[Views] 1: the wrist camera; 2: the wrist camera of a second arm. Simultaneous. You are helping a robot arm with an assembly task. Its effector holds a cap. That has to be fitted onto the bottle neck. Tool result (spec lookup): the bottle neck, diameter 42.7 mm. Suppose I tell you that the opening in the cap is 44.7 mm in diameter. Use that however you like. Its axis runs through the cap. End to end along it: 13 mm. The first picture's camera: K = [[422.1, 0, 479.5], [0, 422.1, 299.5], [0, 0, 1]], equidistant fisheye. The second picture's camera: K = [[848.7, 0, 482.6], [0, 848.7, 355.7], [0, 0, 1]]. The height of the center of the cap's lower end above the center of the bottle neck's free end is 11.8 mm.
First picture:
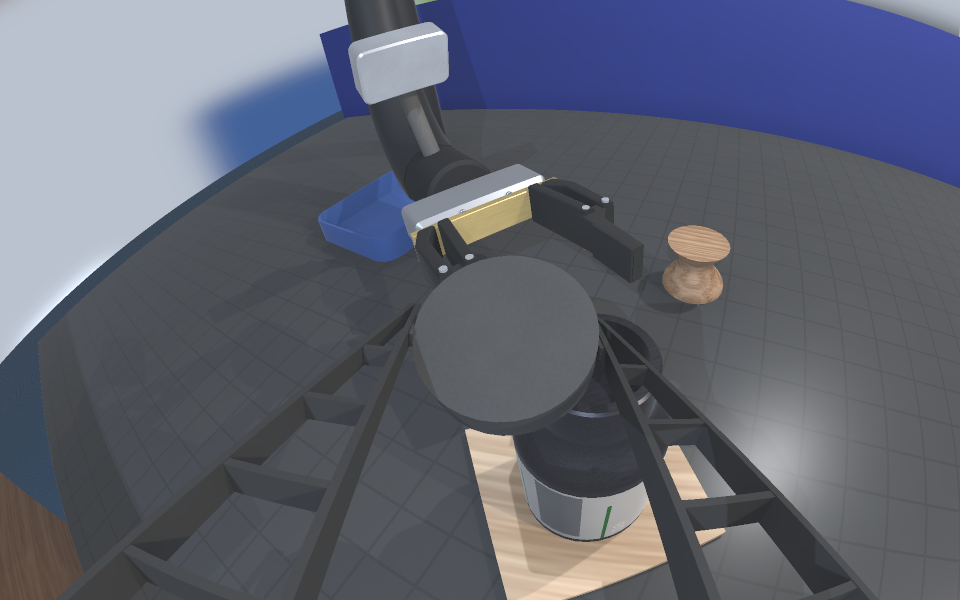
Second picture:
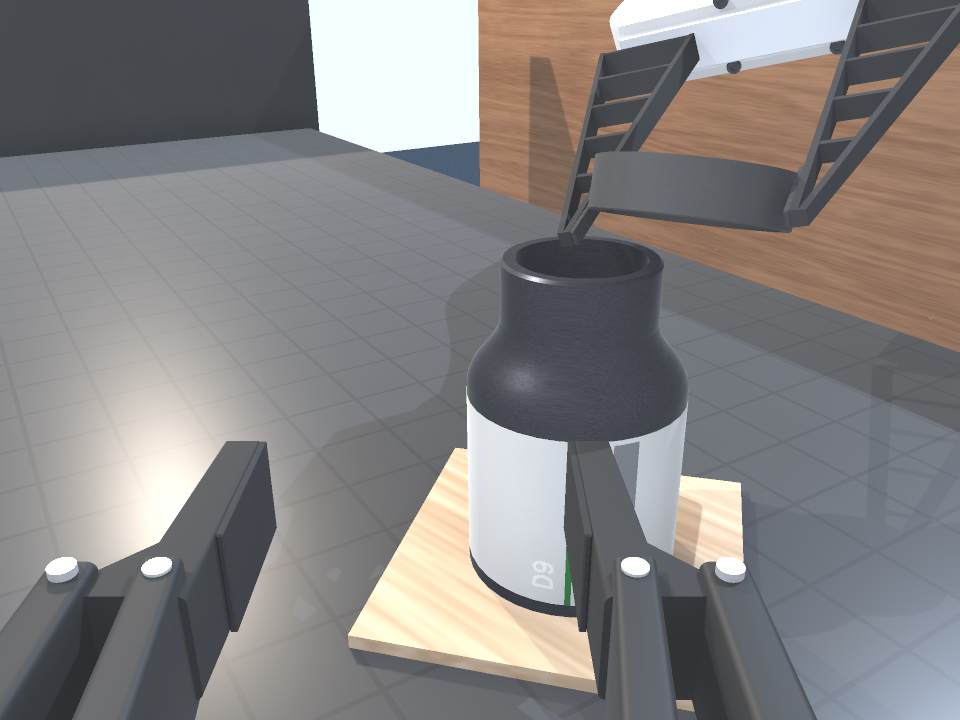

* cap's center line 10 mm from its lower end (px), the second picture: (693, 179)

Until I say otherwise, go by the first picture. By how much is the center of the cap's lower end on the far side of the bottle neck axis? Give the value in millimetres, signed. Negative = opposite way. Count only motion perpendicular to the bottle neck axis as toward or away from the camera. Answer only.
-5.4
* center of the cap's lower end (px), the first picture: (509, 352)
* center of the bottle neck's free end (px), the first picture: (595, 358)
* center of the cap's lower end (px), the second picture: (687, 220)
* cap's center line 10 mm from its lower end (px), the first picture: (505, 336)

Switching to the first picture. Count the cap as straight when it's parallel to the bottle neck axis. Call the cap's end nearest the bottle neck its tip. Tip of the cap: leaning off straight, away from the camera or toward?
Away

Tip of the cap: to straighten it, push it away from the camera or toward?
Toward
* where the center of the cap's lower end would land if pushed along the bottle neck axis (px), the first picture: (513, 378)
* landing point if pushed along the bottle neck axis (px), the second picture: (683, 266)
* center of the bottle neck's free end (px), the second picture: (581, 257)
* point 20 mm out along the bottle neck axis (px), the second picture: (584, 180)

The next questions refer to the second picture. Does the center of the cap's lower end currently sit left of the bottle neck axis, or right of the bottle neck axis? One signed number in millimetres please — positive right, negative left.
+25.8

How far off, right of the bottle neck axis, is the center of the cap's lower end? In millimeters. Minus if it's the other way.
+25.8
